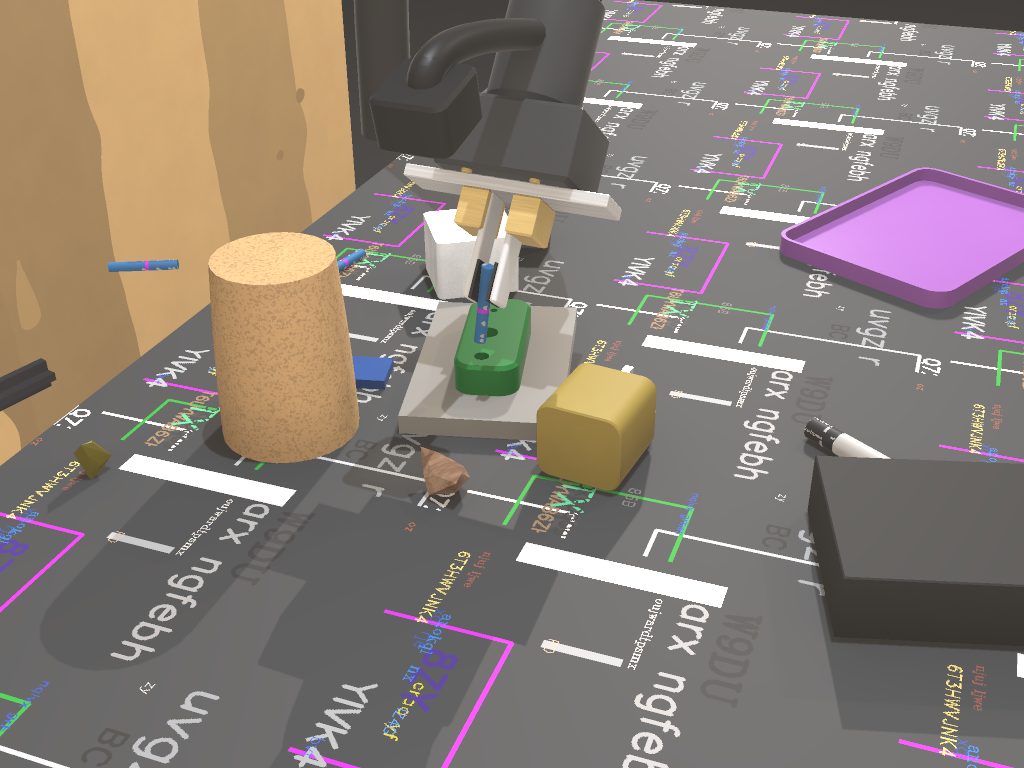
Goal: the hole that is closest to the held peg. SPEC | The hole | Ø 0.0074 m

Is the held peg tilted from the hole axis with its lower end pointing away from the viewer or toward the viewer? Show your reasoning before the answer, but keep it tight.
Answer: If it were straight, the held peg would be seen about 61° from end-on
It's seen about 58° from end-on
Its back end leans 61 - 58 = 3° toward the viewer, so its lower end points away from the viewer
Answer: away

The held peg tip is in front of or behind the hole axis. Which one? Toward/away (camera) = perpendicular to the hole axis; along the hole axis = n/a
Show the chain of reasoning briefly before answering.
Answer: Lower end at (479, 340), hole at (481, 356)
Gap along the axis ≈ 10.2 mm
Pushed straight in, it lands at (480, 359)
Its miss has a component of 3.3 px toward the viewer
Scale that way ≈ 1.02 px/mm
Offset = 3.3 / 1.02 = 3.2 mm
Answer: in front

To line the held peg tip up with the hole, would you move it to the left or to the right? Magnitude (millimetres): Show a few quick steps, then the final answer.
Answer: Lower end at (479, 340), hole at (481, 356)
Gap along the axis ≈ 10.2 mm
Pushed straight in, it lands at (480, 359)
Its miss has a component of 1.3 px to the left
Scale that way ≈ 2.08 px/mm
Offset = 1.3 / 2.08 = 0.6 mm
Answer: right, 0.6 mm
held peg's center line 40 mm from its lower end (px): (487, 267)
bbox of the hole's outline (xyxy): [474, 352, 489, 359]
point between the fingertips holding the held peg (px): (483, 302)
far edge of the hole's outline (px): (481, 352)
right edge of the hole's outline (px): (489, 355)
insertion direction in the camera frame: [0.00, 0.86, 0.50]
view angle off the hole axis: 61 degrees
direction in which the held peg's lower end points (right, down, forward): [-0.11, 0.83, 0.55]
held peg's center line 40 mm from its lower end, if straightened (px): (478, 264)
